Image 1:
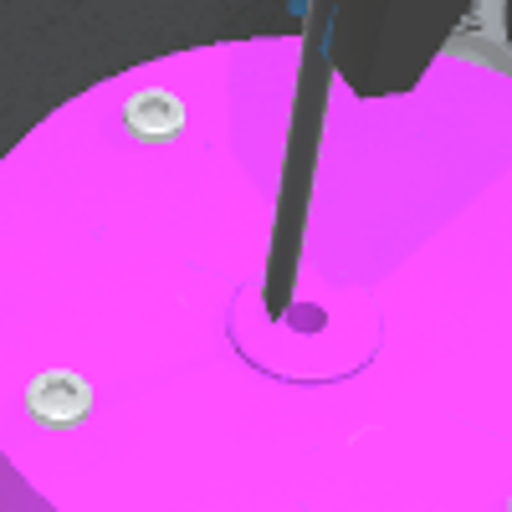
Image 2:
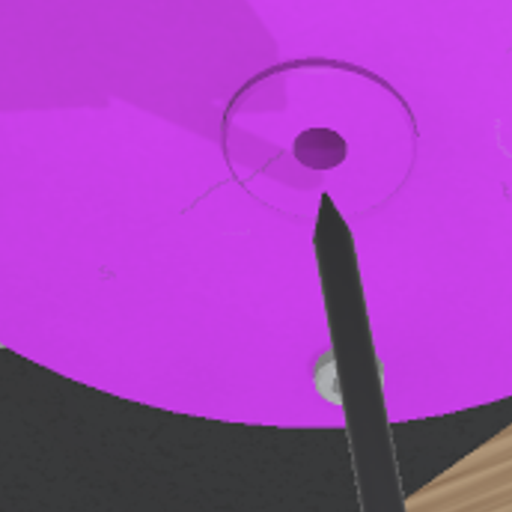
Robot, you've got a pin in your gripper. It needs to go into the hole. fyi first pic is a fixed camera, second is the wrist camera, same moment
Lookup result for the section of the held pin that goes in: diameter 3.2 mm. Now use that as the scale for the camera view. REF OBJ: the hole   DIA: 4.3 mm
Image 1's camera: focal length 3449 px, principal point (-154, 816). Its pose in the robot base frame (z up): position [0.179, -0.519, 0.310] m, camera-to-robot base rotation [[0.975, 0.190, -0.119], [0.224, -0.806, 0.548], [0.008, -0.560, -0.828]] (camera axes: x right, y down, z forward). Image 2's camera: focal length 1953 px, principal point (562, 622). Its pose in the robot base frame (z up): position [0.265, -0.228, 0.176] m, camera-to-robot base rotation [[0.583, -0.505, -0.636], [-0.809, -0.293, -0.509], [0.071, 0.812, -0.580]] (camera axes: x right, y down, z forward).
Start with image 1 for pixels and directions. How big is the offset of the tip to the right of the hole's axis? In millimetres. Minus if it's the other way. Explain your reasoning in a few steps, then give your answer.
Tip at (273, 321), hole at (306, 317)
Gap along the axis ≈ 1.0 mm
Pushed straight in, it lands at (271, 328)
Its miss has a component of 31.9 px to the left
Scale that way ≈ 10.1 px/mm
Offset = 31.9 / 10.1 = 3.2 mm
=> -3.2
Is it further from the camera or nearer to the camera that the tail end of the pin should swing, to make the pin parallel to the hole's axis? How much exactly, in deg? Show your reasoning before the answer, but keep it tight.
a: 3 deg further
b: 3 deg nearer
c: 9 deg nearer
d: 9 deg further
If it were straight, the pin would be seen about 43° from end-on
It's seen about 34° from end-on
Its tail end leans 43 - 34 = 9° nearer to the camera, so its tip points further from the camera
=> d
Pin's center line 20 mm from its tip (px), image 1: (293, 202)
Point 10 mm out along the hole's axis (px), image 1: (318, 248)
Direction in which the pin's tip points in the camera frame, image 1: [0.02, 0.43, 0.90]
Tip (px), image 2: (324, 194)
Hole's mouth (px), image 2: (320, 148)
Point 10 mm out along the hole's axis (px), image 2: (319, 236)
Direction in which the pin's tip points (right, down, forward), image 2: [-0.20, -0.84, 0.50]
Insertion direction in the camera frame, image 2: [-0.07, -0.81, 0.58]
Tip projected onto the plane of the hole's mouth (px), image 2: (324, 185)
